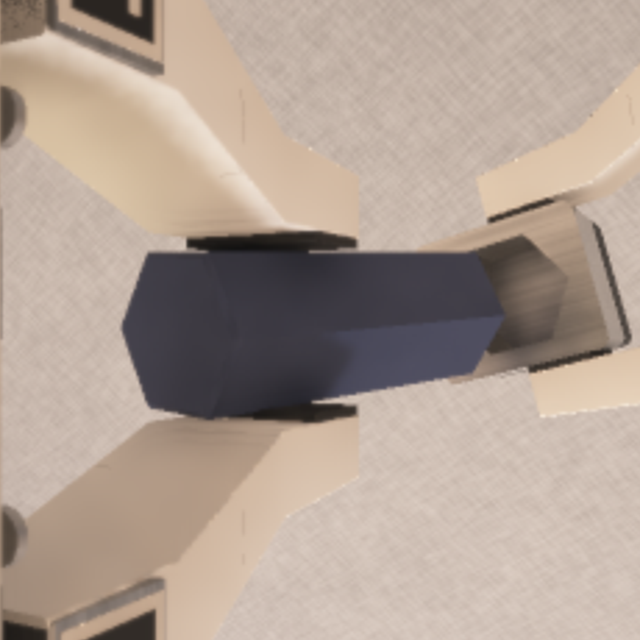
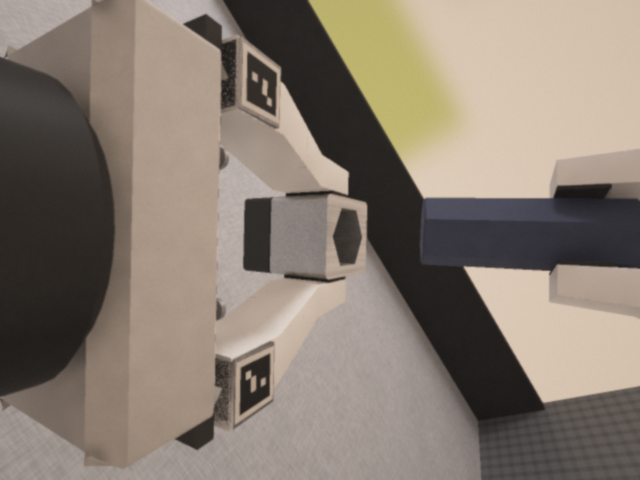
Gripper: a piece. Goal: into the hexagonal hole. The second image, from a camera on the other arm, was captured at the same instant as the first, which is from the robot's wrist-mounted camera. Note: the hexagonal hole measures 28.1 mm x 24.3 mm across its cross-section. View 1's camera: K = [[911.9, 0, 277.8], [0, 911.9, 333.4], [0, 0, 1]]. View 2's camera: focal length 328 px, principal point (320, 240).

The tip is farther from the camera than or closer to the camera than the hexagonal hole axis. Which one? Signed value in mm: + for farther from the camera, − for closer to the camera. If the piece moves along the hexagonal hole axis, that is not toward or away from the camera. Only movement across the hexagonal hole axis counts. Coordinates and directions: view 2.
6.0

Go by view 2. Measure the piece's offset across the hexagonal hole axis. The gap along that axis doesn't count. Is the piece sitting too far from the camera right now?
Yes
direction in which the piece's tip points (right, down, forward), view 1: [0.69, -0.06, 0.72]
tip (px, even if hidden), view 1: (447, 311)
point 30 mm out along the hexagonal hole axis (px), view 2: (418, 238)
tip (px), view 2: (421, 231)
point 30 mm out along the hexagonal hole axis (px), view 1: (471, 288)
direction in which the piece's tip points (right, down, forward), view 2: [-0.97, -0.04, 0.25]

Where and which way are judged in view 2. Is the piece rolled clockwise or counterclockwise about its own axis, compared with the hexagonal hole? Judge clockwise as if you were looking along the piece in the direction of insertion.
clockwise
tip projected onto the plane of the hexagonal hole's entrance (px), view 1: (485, 314)
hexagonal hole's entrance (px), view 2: (348, 237)
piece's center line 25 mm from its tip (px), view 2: (490, 233)
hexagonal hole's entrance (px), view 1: (506, 294)

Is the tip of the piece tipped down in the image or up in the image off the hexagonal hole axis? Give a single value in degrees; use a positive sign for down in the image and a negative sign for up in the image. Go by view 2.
-1
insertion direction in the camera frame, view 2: [-0.85, -0.03, 0.53]
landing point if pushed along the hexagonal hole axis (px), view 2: (354, 230)

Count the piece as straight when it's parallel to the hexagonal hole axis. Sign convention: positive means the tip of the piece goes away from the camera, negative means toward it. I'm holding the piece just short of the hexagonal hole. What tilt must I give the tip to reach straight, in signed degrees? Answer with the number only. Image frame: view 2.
17

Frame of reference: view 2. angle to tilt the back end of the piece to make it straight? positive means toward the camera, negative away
+17°
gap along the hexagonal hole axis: 29.8 mm
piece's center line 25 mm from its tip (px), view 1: (369, 317)
